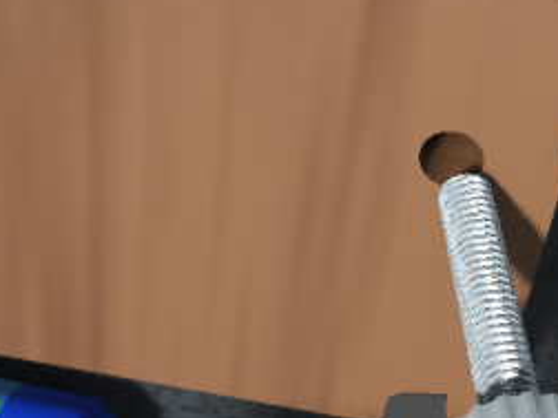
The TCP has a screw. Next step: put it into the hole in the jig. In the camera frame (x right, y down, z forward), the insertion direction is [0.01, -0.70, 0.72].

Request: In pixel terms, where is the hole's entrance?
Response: (451, 159)
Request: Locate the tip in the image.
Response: (464, 193)
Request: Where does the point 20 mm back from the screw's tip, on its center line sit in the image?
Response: (492, 325)
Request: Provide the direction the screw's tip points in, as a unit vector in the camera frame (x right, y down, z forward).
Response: [-0.18, -0.75, 0.63]
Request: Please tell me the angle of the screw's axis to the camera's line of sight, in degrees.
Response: 41
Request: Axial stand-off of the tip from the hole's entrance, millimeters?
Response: 2.7 mm
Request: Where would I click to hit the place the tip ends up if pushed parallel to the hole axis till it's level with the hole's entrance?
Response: (466, 179)
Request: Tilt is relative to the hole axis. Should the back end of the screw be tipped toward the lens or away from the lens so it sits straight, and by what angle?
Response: Toward the lens, 4°
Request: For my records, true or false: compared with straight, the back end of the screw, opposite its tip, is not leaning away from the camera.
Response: False
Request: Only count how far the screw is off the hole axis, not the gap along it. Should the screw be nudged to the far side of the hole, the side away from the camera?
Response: No
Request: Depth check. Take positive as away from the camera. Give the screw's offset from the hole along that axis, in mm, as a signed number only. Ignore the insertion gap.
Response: +2.4
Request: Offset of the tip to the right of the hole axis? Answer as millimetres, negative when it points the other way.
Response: 1.9
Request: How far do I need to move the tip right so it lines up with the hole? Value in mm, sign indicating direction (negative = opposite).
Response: -1.9
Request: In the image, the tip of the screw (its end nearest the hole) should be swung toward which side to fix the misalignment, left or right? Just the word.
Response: right
